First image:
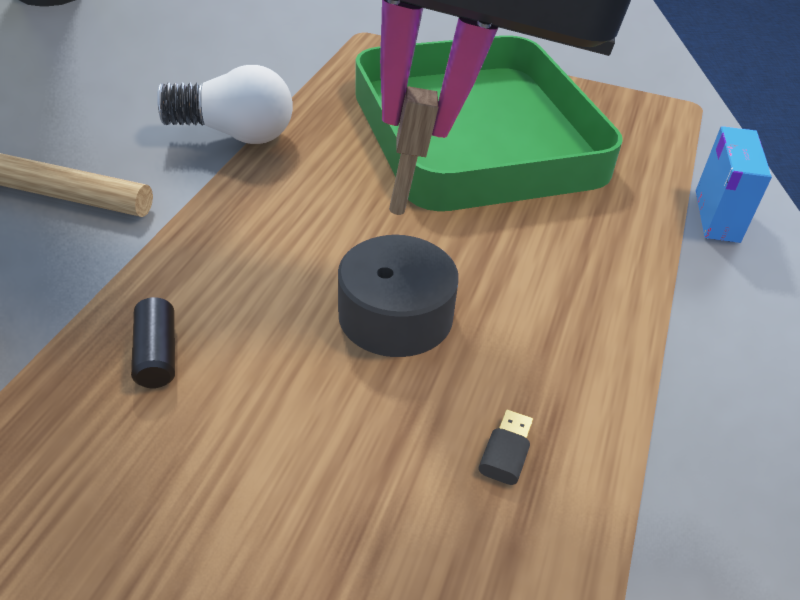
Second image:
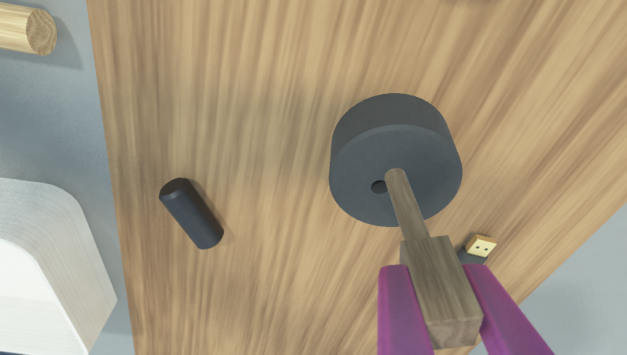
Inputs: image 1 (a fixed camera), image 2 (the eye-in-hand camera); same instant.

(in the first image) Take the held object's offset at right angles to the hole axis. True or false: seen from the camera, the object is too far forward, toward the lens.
False

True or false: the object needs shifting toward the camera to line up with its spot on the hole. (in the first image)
True
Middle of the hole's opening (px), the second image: [379, 187]
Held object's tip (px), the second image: [394, 176]
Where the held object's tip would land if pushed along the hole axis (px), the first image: [395, 243]
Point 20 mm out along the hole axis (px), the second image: [382, 219]
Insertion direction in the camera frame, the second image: [0.08, -0.62, 0.78]
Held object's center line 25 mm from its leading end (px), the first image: [406, 166]
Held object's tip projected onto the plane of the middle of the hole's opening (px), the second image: [390, 144]
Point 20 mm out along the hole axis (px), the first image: [386, 239]

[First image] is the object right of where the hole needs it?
yes

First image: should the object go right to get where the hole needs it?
no

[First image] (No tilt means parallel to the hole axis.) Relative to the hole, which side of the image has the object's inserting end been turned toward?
Left
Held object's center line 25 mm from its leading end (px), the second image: [412, 226]
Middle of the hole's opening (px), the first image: [385, 272]

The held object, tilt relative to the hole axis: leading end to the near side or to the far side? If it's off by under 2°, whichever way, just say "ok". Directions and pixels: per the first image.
ok
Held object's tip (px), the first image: [397, 209]
